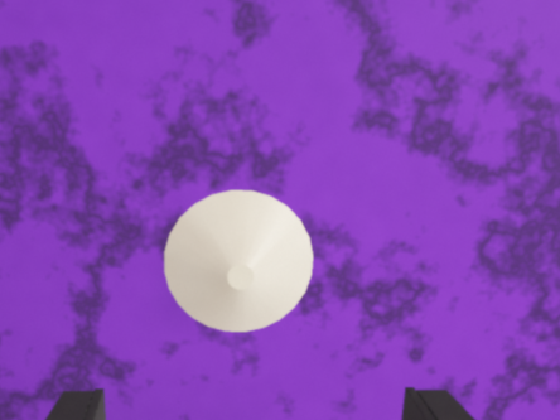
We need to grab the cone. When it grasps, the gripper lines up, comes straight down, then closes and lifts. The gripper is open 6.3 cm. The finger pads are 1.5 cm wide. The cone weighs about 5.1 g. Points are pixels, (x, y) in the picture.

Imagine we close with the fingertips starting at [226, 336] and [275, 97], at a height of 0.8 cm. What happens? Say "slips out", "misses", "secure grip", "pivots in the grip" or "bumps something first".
slips out
